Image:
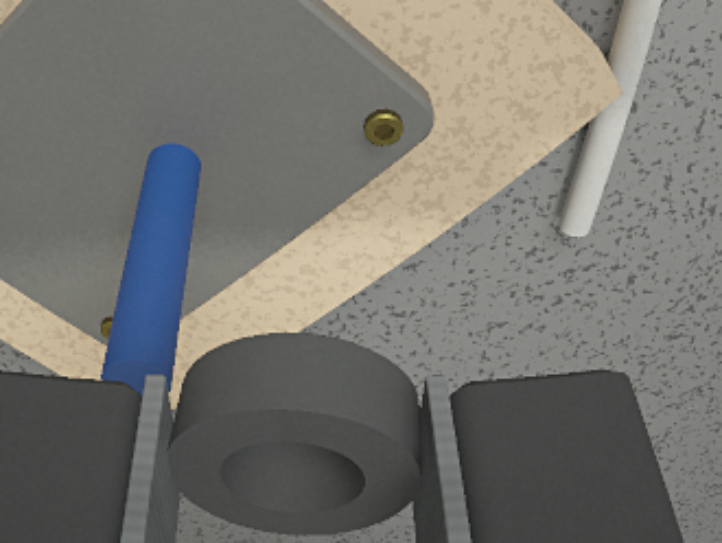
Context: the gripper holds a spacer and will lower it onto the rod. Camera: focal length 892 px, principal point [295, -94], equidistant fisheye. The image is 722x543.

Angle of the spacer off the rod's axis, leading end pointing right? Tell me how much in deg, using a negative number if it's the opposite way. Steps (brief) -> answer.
Leading end at [299, 403]
10 mm back along its center line: [287, 527]
If it were straight, that would be at [300, 528]
The difference has a component of 12.9 px left
At about 16.6 px/mm, that's 12.9 / 16.6 = 0.8 mm
Its rear end leans asin(0.8 / 10) = 5° that way, so its leading end points right
Answer: 5

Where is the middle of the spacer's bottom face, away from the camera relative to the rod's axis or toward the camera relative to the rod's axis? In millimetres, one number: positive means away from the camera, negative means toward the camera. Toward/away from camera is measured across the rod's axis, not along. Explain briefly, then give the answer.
Leading end at [299, 403], rod at [136, 381]
Gap along the axis ≈ 13.1 mm
Pushed straight on, it lands at [299, 271]
Its miss has a component of 126.0 px toward the camera
Scale that way ≈ 7.42 px/mm
Offset = 126.0 / 7.42 = 17.0 mm
Answer: -17.0
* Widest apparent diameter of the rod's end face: 71 px
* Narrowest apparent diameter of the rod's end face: 40 px
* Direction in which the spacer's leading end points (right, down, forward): [0.08, -0.37, 0.92]
